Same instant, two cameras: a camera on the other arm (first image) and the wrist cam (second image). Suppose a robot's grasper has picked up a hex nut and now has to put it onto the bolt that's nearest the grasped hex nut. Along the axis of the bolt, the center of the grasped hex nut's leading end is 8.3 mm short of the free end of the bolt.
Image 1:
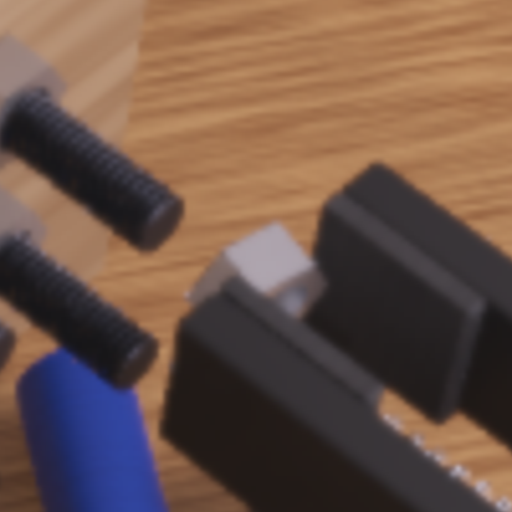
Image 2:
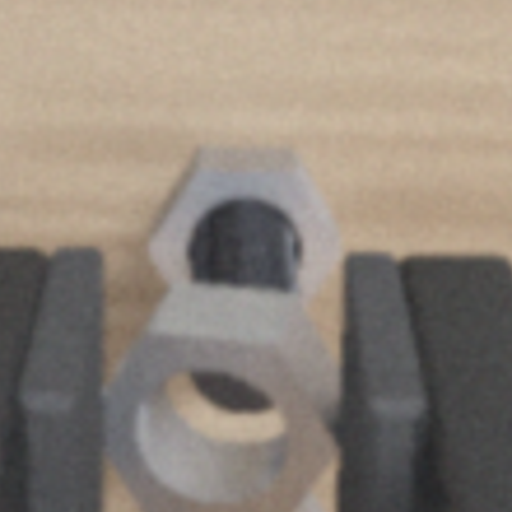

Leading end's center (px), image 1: (237, 267)
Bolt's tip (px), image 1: (163, 227)
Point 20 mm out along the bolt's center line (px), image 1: (346, 367)
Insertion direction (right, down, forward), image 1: [-0.72, -0.58, 0.37]
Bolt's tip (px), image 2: (245, 363)
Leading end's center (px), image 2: (234, 379)
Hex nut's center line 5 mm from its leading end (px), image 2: (212, 436)
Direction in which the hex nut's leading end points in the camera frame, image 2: [0.19, -0.36, 0.91]
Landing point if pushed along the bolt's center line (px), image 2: (234, 311)
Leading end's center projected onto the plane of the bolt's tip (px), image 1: (161, 209)
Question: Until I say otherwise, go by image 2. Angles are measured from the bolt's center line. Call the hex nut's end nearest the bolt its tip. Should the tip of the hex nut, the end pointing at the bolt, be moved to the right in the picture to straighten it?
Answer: No
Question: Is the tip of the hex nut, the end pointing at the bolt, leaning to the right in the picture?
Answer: Yes
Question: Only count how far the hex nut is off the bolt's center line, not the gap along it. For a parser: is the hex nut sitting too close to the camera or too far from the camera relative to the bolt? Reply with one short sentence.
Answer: It is too close to the camera.
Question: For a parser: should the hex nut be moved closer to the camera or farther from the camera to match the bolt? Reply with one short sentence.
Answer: It should be moved farther from the camera.
